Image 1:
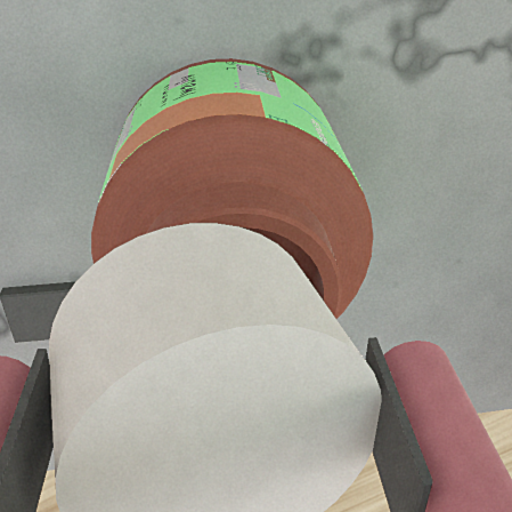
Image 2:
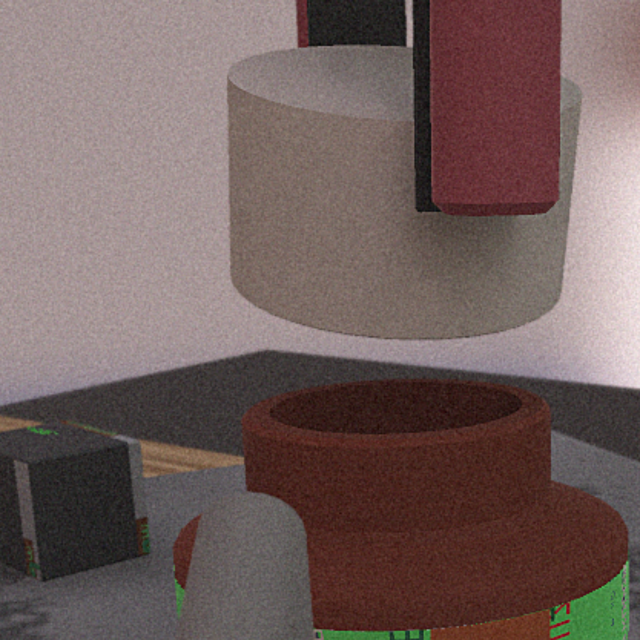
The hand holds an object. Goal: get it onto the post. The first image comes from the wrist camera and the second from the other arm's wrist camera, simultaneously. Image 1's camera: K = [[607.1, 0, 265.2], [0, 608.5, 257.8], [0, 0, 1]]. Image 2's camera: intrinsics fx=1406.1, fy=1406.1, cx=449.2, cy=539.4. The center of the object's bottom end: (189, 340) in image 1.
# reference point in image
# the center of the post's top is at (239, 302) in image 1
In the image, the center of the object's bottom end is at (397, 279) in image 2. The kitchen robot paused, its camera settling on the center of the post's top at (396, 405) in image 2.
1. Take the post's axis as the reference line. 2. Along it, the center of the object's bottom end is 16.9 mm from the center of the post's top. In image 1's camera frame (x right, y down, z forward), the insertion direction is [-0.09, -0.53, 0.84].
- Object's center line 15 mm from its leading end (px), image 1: (208, 396)
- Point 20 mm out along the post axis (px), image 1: (244, 366)
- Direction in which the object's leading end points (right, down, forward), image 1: [-0.32, -0.50, 0.80]
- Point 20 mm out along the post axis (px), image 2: (390, 266)
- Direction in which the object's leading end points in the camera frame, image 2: [-0.06, 0.87, 0.49]
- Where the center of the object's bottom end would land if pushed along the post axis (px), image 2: (401, 391)
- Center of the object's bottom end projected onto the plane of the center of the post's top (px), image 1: (190, 288)

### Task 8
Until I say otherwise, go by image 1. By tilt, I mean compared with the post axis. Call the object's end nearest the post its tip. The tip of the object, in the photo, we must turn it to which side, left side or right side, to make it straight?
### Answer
right

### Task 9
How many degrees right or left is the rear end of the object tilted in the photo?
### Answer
13° right.

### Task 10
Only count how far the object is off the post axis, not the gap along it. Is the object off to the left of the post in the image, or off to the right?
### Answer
It's off to the left.

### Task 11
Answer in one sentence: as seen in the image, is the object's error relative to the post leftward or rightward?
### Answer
Its error is leftward.

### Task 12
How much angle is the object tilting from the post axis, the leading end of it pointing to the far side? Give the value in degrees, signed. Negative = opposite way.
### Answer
1

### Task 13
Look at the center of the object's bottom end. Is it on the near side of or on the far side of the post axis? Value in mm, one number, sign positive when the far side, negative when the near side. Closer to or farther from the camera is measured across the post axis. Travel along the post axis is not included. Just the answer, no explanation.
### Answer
-4

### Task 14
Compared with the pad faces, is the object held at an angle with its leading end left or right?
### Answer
Left

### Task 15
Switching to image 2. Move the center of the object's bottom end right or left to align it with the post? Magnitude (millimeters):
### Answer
1 mm left

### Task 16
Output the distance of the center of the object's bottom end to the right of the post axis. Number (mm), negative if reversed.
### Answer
1
